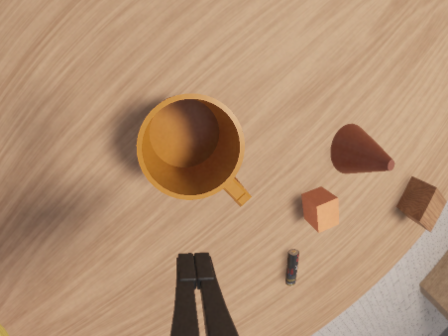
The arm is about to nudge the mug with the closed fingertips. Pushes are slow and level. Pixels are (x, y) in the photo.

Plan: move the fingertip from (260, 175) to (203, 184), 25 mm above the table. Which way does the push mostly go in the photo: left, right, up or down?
left

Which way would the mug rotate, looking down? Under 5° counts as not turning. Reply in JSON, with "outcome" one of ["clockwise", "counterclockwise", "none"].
{"outcome": "clockwise"}
